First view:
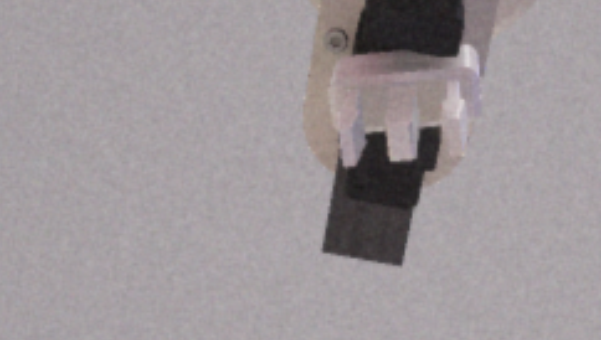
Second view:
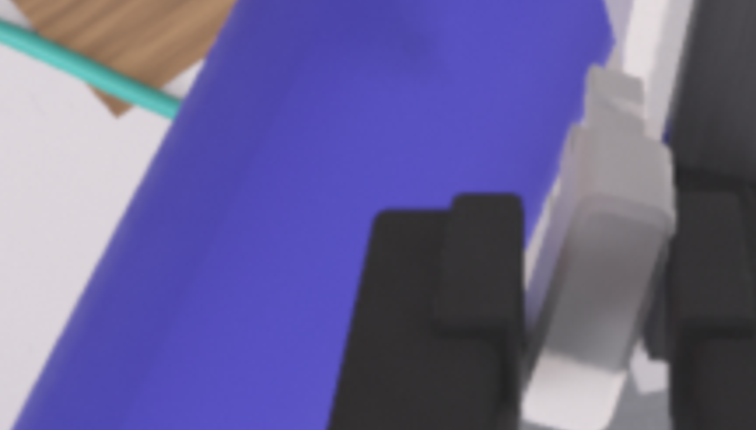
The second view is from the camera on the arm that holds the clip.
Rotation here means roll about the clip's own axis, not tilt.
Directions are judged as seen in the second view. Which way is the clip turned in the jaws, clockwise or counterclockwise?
clockwise

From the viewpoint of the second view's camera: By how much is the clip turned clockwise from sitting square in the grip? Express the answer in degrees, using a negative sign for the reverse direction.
+17

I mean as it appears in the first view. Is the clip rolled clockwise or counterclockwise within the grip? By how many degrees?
17° counterclockwise
